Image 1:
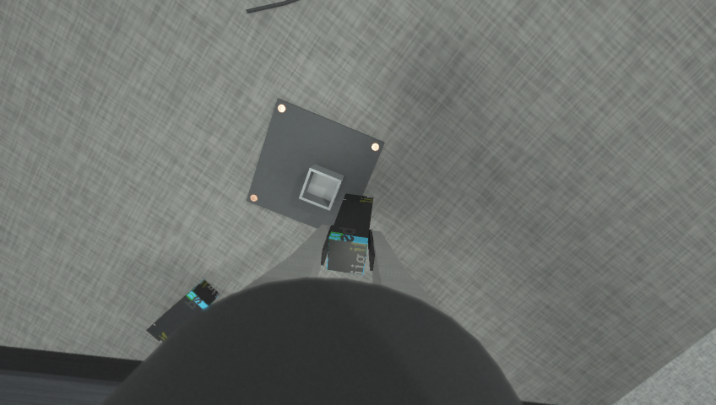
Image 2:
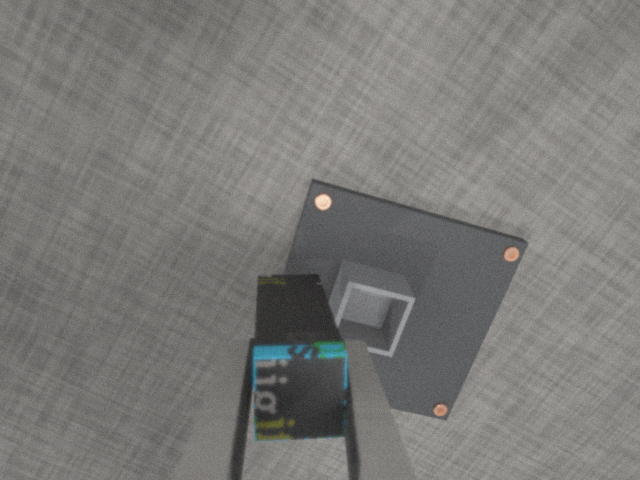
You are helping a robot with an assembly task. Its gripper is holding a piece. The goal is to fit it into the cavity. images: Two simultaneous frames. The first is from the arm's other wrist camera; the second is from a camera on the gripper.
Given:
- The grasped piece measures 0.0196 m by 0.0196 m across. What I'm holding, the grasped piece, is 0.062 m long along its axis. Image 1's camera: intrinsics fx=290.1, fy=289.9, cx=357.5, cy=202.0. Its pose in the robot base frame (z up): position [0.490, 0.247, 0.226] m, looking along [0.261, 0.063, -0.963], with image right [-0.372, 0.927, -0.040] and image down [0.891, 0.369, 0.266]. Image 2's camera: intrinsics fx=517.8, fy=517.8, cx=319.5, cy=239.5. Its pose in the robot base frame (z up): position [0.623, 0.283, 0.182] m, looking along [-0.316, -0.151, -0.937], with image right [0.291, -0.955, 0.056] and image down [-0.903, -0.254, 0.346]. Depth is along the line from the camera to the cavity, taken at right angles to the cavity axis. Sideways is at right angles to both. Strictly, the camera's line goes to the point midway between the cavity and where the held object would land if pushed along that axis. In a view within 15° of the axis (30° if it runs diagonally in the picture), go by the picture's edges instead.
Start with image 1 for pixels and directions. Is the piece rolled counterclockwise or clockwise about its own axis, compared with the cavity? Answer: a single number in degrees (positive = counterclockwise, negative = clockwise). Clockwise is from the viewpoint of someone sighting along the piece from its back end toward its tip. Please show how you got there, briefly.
Across its tip, its midline runs from (345, 206) to (371, 209)
Matched to the cavity, that would run from (345, 202) to (370, 212)
So it's rolled about 15° counterclockwise
So: 15

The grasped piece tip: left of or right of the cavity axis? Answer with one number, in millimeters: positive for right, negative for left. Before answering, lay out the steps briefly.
Tip at (358, 207), cavity at (320, 189)
Gap along the axis ≈ 4.1 mm
Pushed straight in, it lands at (358, 206)
Its miss has a component of 41.8 px right
Scale that way ≈ 1.4 px/mm
Offset = 41.8 / 1.4 = 29.9 mm
So: 29.9

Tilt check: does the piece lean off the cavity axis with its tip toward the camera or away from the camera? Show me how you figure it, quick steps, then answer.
Tip at (358, 207)
50 mm back along its center line: (349, 245)
If it were straight, that would be at (354, 234)
The difference has a component of 12.5 px away from the camera
At about 1.71 px/mm, that's 12.5 / 1.71 = 7.3 mm
Its back end leans asin(7.3 / 50) = 8° that way, so its tip points toward the camera
So: Toward
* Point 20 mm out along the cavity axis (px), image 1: (314, 196)
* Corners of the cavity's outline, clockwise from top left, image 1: (311, 171), (338, 181), (328, 207), (301, 197)
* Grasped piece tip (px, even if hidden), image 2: (288, 302)
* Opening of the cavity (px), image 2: (371, 320)
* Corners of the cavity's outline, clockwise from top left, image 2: (352, 287), (408, 301), (388, 351), (333, 338)
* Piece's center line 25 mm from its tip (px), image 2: (291, 332)
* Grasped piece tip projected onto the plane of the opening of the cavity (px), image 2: (288, 297)

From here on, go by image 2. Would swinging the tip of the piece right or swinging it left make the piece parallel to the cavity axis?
Right

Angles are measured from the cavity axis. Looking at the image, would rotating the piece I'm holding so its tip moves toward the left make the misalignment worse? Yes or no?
Yes
